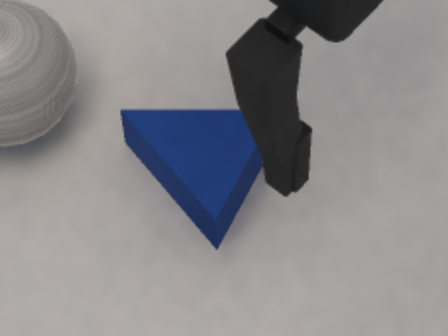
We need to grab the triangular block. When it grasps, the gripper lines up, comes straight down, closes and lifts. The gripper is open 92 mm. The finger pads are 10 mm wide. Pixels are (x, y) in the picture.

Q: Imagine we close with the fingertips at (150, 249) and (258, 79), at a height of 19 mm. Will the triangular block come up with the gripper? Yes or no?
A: Yes
